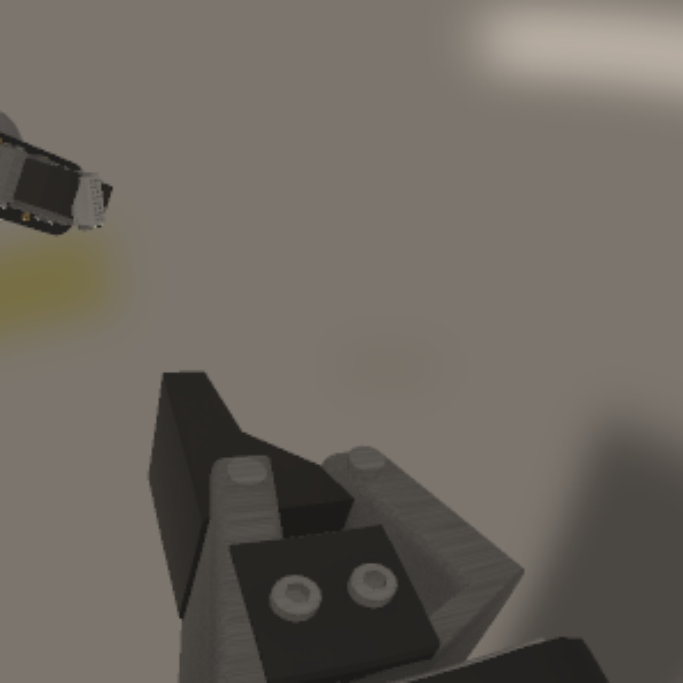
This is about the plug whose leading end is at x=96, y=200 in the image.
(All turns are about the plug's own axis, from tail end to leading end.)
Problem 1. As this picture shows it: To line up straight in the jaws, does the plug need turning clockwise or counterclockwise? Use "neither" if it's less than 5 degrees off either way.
Clockwise
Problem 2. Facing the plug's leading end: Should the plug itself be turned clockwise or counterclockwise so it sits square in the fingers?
Clockwise
